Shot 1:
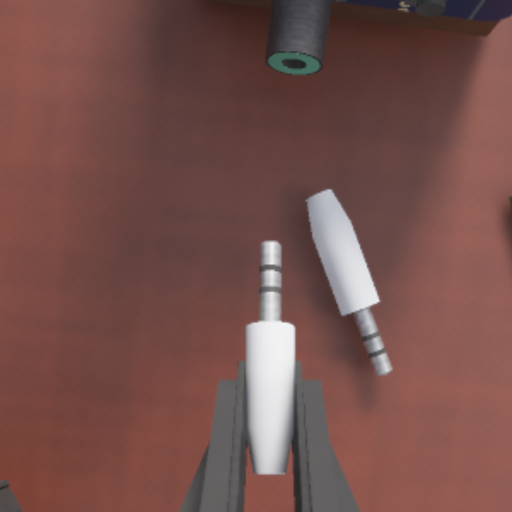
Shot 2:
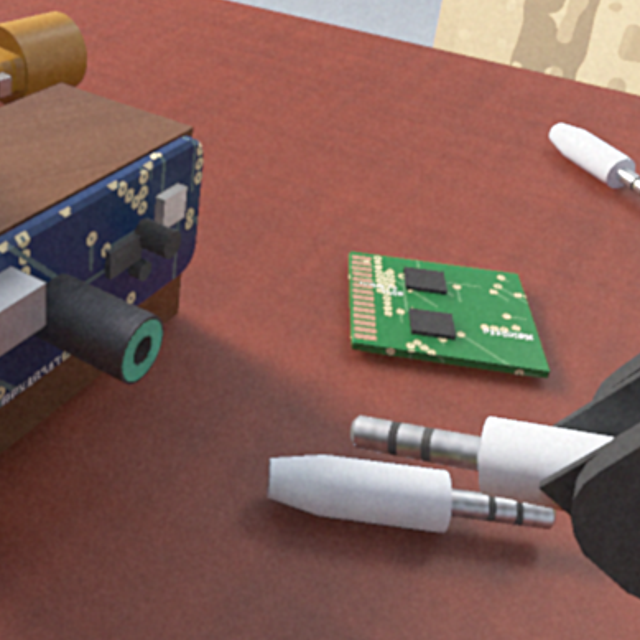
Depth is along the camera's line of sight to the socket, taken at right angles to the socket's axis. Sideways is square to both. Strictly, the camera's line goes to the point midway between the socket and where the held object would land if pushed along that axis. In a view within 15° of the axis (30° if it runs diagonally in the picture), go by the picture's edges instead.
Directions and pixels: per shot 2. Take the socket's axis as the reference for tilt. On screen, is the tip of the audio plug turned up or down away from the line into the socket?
down
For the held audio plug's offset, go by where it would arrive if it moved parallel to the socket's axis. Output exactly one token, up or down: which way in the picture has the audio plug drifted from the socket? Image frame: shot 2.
up
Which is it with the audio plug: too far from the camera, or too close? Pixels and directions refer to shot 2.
Too close to the camera, 2.6 mm.
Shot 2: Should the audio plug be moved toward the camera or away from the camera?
away from the camera
